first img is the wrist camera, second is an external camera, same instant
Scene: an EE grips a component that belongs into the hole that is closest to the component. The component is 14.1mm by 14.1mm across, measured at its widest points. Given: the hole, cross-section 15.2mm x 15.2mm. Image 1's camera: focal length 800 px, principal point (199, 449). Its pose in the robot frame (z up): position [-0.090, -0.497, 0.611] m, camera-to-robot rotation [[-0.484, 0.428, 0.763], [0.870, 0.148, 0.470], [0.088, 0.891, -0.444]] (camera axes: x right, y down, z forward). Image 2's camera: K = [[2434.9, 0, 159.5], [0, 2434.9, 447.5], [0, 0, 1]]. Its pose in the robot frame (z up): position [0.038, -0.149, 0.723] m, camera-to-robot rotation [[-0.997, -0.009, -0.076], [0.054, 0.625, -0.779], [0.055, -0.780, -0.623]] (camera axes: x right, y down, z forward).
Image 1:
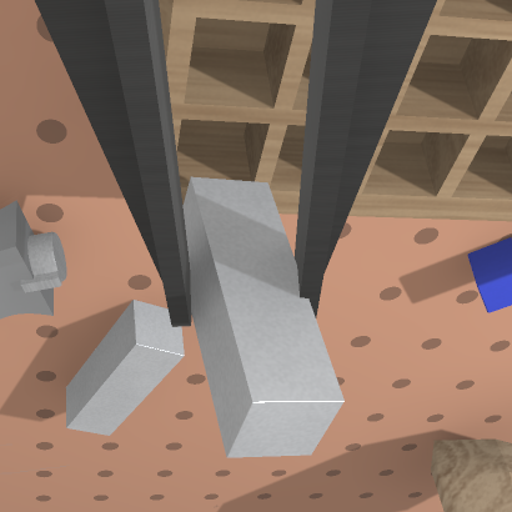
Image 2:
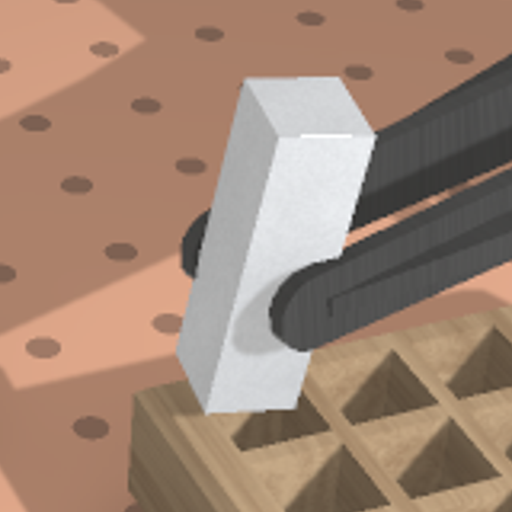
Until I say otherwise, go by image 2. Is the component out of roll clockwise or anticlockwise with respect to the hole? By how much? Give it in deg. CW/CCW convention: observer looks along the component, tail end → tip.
Clockwise, 6°
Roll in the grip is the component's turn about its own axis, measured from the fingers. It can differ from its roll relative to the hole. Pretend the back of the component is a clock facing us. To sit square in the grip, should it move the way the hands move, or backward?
It should move backward, 17°.
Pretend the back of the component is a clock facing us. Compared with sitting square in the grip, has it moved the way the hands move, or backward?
It has moved the way the hands move, 17°.
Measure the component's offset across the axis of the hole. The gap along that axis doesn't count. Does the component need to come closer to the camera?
No.
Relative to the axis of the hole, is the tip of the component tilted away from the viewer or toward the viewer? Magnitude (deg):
Away, 1°
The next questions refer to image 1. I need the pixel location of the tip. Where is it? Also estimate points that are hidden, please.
(219, 212)
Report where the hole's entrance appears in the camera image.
(218, 156)
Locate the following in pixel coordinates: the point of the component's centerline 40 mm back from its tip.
(271, 388)
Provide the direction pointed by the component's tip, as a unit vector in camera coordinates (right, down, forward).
[-0.19, -0.83, 0.53]
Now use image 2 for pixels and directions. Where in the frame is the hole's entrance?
(264, 411)
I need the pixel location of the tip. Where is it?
(234, 380)
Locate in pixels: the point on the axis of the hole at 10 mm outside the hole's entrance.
(270, 357)
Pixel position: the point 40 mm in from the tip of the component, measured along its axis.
(296, 155)
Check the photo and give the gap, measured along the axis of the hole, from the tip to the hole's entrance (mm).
8 mm
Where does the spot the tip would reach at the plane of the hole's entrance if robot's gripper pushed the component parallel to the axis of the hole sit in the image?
(230, 420)
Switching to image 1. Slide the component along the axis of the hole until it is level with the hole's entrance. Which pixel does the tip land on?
(215, 180)
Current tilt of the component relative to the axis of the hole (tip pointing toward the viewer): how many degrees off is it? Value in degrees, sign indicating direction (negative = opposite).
-5
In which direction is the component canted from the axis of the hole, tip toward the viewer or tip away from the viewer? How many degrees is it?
Away, 5°
